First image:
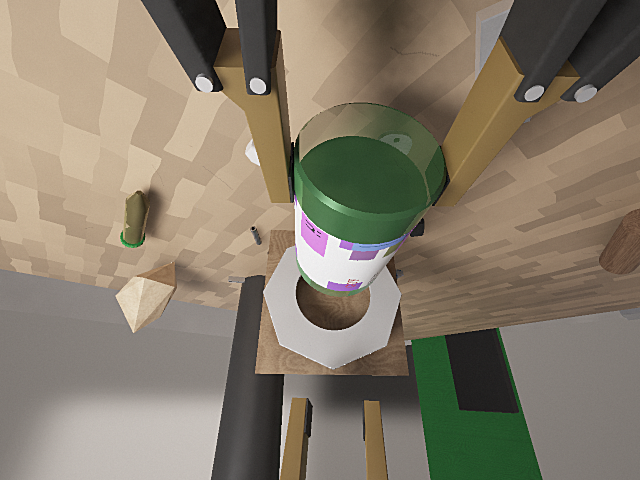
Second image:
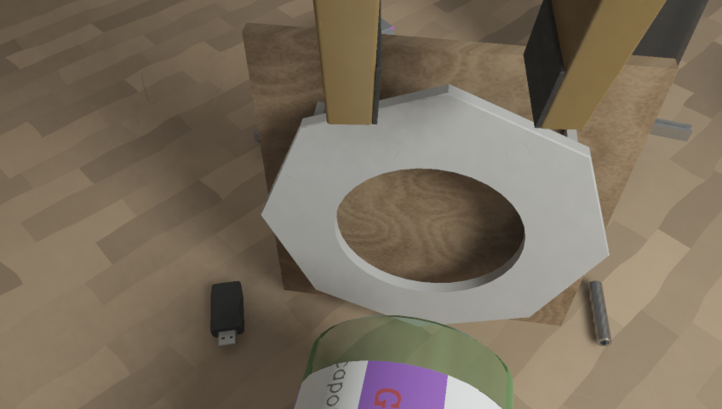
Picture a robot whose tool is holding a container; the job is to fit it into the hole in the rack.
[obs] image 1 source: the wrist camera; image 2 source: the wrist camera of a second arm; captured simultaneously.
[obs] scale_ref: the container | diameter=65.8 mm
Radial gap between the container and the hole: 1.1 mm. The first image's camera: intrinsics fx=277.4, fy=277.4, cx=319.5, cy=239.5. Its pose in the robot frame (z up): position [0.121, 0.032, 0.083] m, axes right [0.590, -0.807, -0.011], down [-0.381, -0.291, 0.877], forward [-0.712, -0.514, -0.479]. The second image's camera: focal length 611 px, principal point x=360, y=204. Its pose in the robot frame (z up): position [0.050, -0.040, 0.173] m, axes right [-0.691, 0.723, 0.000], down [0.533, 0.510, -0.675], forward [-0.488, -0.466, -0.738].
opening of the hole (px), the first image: x=333, y=291
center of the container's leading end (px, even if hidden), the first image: x=338, y=255
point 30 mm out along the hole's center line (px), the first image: x=335, y=279
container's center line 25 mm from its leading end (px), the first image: x=342, y=241
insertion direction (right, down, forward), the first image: [-0.02, 0.48, 0.88]
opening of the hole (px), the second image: x=427, y=237
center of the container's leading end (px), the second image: x=410, y=371
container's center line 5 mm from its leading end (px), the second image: x=407, y=385
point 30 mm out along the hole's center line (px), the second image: x=420, y=307
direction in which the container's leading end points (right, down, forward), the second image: [0.20, -0.70, 0.68]
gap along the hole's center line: 45.9 mm
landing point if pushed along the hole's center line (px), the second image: x=422, y=259
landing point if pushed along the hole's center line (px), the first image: x=334, y=277
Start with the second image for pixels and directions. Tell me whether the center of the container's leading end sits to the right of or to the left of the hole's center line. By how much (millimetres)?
1.1 mm left
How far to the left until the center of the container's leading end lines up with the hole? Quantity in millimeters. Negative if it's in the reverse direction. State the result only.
-1.1
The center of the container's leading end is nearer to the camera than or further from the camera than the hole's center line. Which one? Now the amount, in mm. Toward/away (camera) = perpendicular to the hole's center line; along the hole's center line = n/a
13.6 mm further
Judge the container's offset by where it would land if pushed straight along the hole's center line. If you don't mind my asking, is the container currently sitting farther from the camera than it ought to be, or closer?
farther
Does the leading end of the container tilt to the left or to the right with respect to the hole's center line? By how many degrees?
2.8 degrees right
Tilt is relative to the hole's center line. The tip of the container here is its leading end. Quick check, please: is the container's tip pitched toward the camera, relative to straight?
No
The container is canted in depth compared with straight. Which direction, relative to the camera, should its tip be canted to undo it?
Toward the camera
